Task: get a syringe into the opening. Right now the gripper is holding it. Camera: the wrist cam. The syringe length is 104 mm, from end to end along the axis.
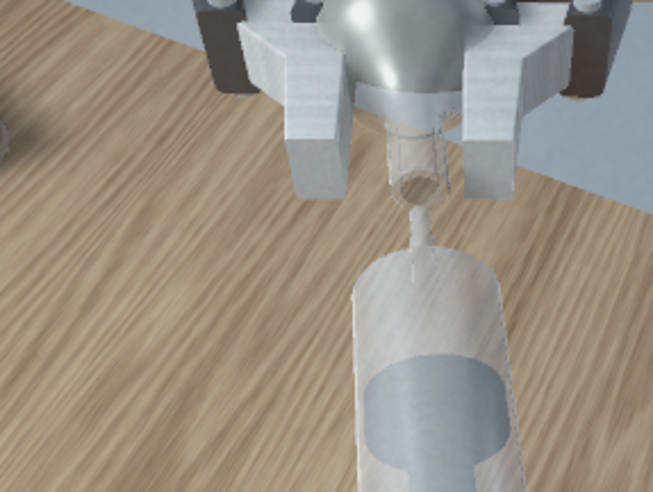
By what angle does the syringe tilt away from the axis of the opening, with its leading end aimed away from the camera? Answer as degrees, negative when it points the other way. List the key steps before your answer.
If it were straight, the syringe would be seen about 45° from end-on
It's seen about 45° from end-on
Its back end leans 45 - 45 = 0°
Answer: 0

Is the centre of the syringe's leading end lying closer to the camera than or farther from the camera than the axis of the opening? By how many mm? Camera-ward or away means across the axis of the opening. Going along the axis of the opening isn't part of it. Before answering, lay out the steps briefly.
Leading end at [419, 212], opening at [420, 191]
Gap along the axis ≈ 3.4 mm
Pushed straight in, it lands at [418, 196]
Its miss has a component of 5.2 px farther from the camera
Scale that way ≈ 4.96 px/mm
Offset = 5.2 / 4.96 = 1.0 mm
Answer: Farther, 1.0 mm
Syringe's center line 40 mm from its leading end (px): [438, 440]
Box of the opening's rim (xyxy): [401, 176, 438, 204]
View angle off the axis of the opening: 44°
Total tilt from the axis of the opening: 0°
